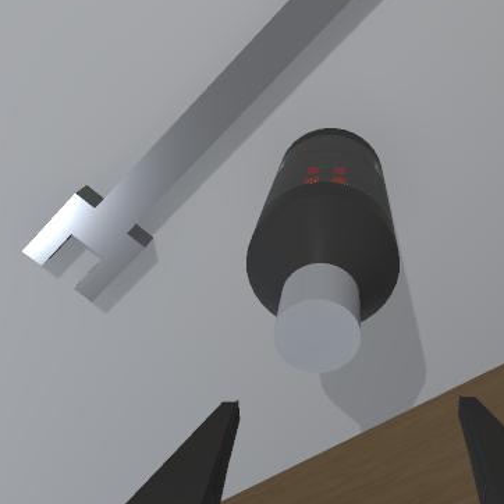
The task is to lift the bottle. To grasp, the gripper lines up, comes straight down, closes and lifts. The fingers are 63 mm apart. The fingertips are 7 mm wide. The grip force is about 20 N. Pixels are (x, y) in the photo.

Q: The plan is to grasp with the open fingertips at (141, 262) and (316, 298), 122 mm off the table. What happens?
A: A finger hits the bottle on the way in.
